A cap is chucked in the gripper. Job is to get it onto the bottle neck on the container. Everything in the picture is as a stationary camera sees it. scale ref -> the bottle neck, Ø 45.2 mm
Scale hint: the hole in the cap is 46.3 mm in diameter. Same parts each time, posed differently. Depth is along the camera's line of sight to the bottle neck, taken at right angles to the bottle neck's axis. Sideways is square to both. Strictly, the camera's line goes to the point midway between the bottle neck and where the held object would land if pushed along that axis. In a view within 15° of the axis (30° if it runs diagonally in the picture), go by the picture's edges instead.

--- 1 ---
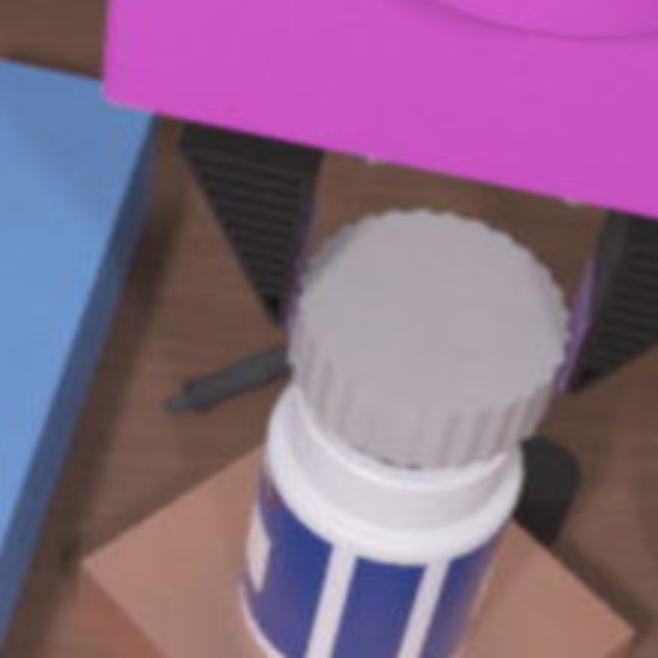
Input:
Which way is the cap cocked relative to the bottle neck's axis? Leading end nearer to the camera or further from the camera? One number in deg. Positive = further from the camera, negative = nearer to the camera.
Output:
0
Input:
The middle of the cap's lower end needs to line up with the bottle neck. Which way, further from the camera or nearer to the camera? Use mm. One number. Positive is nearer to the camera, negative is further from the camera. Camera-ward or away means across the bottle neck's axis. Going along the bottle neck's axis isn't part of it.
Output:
-3
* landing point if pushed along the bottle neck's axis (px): (407, 405)

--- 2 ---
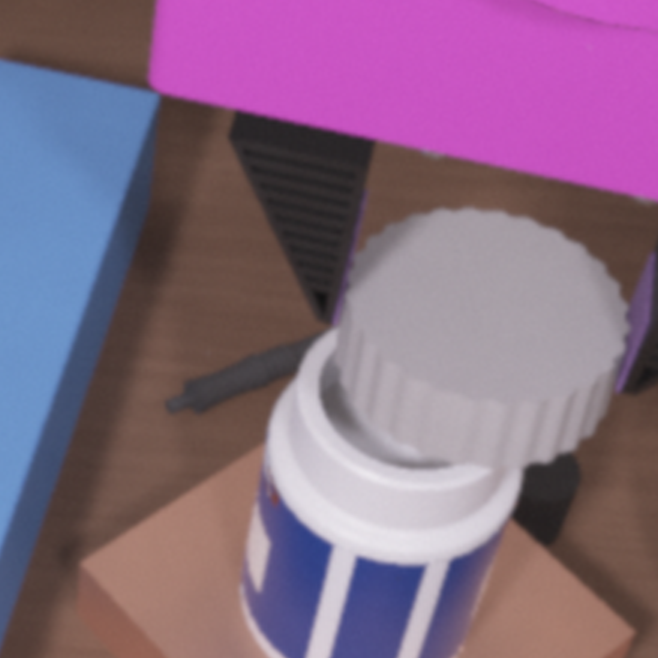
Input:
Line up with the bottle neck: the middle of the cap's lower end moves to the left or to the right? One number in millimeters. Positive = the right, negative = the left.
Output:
-10
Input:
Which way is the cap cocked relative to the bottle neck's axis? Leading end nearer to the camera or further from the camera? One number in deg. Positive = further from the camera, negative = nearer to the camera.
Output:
-4
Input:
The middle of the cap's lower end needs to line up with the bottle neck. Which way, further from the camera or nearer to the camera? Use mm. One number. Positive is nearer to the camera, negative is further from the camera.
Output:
-9
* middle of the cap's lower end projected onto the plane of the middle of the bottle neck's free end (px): (447, 445)

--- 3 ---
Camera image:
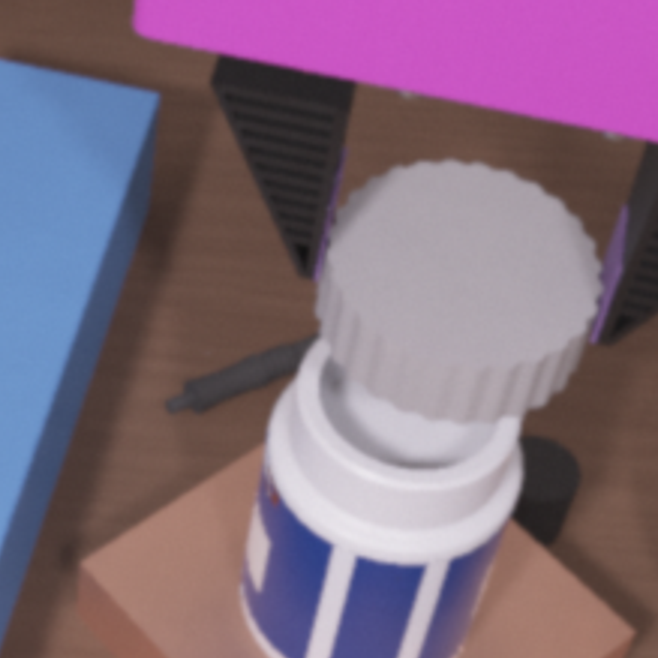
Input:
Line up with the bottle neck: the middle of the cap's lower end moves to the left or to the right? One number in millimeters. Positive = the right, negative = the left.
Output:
-3
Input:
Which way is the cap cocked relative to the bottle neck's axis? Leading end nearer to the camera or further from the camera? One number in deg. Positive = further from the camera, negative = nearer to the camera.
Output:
2
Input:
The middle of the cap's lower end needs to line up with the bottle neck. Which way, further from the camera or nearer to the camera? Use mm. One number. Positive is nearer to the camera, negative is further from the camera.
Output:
2
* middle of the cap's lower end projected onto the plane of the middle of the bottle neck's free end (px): (427, 392)
